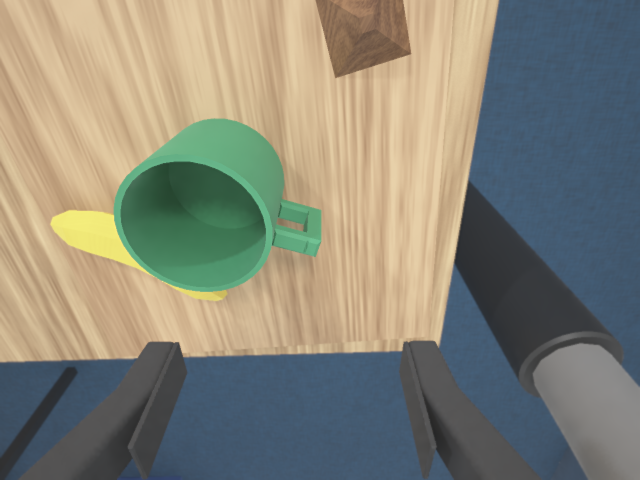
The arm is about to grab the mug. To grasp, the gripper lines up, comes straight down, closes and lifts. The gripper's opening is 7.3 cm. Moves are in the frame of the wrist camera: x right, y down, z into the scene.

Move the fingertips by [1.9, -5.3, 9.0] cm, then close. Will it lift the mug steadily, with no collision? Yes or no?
No

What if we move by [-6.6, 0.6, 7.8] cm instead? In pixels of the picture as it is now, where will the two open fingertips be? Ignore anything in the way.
[114, 322] and [248, 322]

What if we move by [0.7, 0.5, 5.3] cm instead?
[238, 333] and [391, 332]

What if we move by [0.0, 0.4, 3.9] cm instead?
[215, 339] and [380, 338]

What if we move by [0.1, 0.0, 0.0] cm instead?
[185, 357] and [402, 356]

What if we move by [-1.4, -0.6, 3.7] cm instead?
[184, 317] and [351, 316]

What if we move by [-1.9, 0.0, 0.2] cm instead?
[130, 355] and [343, 354]

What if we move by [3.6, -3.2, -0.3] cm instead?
[291, 264] and [513, 263]
